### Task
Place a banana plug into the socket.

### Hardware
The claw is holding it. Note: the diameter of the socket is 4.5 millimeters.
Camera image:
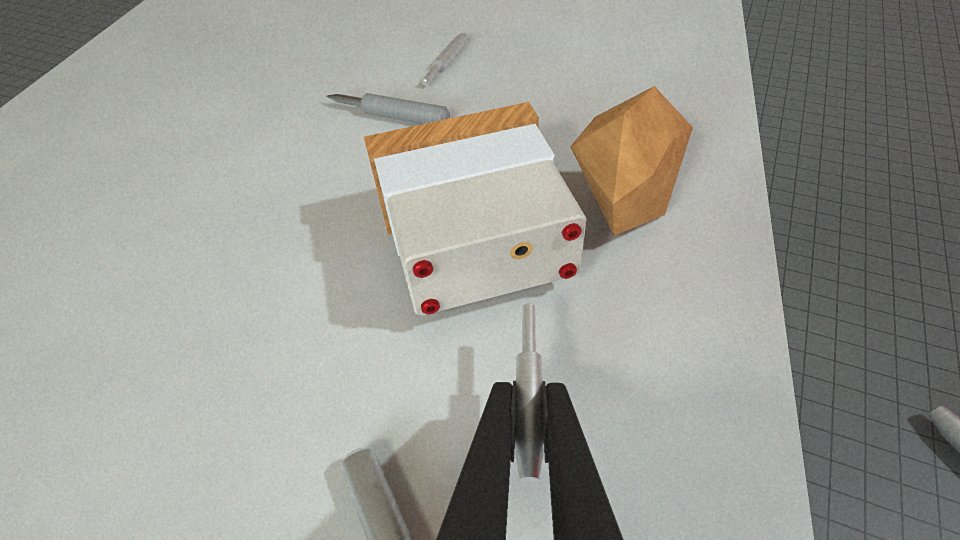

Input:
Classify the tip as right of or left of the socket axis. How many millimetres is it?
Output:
left, 5.0 mm

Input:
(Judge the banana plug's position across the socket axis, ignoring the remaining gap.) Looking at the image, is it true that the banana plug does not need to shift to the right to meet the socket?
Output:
No

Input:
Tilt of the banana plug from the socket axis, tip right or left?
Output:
right

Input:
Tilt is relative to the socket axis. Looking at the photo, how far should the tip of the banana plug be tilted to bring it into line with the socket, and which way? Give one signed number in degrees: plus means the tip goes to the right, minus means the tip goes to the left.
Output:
-19°

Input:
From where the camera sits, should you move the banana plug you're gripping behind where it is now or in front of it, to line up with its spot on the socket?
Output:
In front

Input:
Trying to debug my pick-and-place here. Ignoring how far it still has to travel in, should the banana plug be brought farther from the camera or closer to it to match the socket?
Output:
Closer
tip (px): (528, 305)
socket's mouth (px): (521, 250)
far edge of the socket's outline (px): (523, 254)
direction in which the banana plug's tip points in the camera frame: [0.05, -0.79, 0.61]
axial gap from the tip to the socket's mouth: 19.0 mm
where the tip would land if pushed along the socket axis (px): (509, 262)
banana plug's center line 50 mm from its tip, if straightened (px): (594, 456)
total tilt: 19 deg
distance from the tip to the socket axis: 5.7 mm
